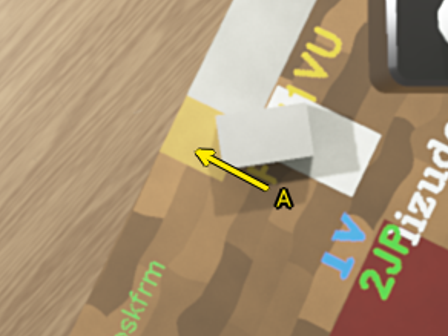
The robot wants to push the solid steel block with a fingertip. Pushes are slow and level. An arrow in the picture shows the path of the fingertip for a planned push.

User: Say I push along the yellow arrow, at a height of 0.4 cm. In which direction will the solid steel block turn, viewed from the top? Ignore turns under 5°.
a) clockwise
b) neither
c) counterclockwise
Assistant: a
